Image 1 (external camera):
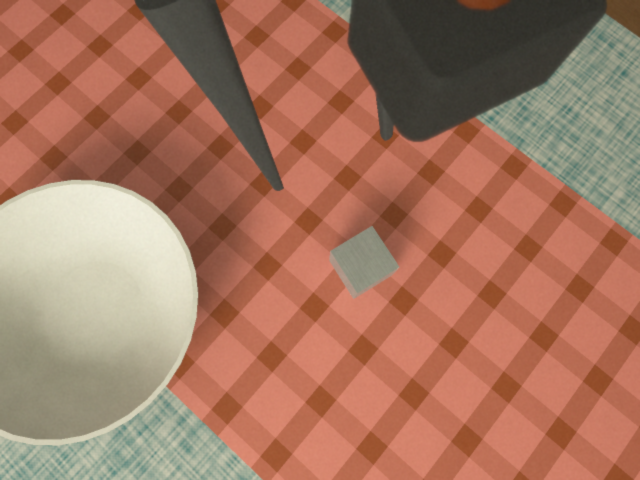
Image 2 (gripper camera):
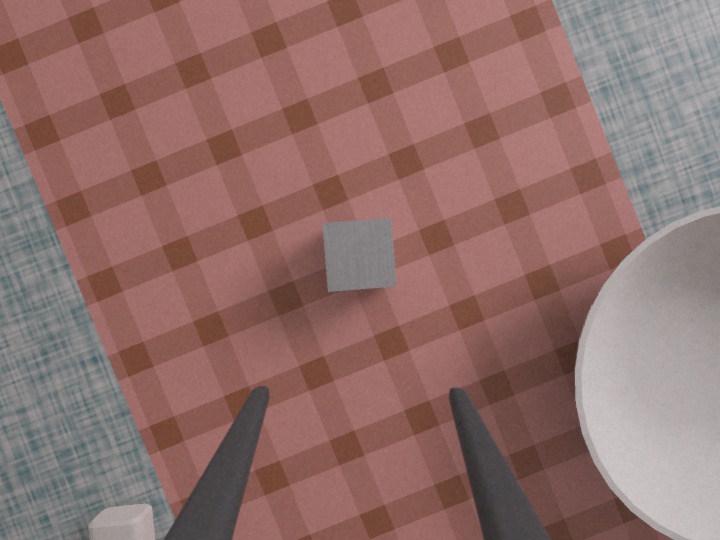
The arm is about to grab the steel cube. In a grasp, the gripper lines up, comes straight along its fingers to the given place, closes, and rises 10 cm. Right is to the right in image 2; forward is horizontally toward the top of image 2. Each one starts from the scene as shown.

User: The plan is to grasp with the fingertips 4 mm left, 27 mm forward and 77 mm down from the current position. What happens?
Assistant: The fingers miss it, and close on air.

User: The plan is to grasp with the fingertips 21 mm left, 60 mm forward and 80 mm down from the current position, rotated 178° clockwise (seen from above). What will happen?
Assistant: A finger hits the steel cube on the way in.

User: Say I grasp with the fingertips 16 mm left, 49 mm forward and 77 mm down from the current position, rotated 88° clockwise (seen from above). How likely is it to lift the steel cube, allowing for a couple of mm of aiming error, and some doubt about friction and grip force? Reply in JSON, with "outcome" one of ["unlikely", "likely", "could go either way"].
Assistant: {"outcome": "could go either way"}

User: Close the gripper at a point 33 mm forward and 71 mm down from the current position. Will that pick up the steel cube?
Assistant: Yes

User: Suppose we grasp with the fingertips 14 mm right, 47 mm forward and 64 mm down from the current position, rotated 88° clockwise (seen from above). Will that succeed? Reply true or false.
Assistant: true

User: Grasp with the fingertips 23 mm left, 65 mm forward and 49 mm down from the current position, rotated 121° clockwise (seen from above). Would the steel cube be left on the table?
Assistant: Yes.

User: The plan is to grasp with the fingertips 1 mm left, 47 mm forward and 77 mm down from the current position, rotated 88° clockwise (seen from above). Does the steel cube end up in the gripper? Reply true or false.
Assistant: true
